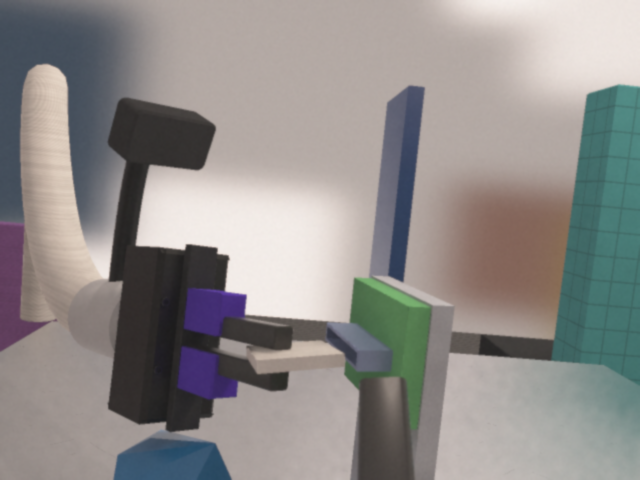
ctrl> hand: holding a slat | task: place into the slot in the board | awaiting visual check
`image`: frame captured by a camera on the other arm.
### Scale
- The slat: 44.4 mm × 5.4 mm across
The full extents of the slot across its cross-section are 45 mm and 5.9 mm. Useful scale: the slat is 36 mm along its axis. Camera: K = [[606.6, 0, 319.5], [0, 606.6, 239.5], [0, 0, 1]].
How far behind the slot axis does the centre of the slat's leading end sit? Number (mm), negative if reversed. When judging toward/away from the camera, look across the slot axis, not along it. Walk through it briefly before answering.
Leading end at [332, 352], slot at [340, 344]
Gap along the axis ≈ 5.3 mm
Pushed straight in, it lands at [343, 352]
Its miss has a component of 3.3 px toward the viewer
Scale that way ≈ 0.7 px/mm
Offset = 3.3 / 0.7 = 4.7 mm
Answer: -4.7
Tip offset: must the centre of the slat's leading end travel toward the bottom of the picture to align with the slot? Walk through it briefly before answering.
Leading end at [332, 352], slot at [340, 344]
Gap along the axis ≈ 5.3 mm
Pushed straight in, it lands at [343, 352]
Its miss has a component of 7.8 px toward the bottom of the picture
Scale that way ≈ 2.26 px/mm
Offset = 7.8 / 2.26 = 3.5 mm
Answer: No
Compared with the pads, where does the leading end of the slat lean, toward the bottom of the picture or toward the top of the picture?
Up
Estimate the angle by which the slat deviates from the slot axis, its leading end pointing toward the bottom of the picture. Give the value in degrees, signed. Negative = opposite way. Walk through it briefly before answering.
Leading end at [332, 352]
30 mm back along its center line: [264, 357]
If it were straight, that would be at [265, 351]
The difference has a component of 6.5 px toward the bottom of the picture
At about 2.36 px/mm, that's 6.5 / 2.36 = 2.8 mm
Its rear end leans asin(2.8 / 30) = 5° that way, so its leading end points toward the top of the picture
Answer: -5
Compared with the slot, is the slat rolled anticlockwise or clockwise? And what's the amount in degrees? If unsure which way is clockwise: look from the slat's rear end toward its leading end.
9° anticlockwise
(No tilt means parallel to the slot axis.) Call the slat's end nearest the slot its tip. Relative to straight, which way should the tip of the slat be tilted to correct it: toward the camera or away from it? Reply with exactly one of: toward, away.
away
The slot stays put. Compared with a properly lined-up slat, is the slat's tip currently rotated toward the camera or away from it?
The tip is rotated 4° toward the camera.
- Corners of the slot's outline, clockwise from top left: [327, 326], [357, 352], [355, 366], [326, 338]
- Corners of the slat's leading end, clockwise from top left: [321, 340], [344, 353], [345, 366], [321, 351]
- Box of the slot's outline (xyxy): [326, 326, 357, 366]
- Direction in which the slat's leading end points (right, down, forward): [0.98, -0.03, 0.21]
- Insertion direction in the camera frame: [0.96, 0.07, 0.27]
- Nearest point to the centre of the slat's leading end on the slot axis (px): [329, 344]
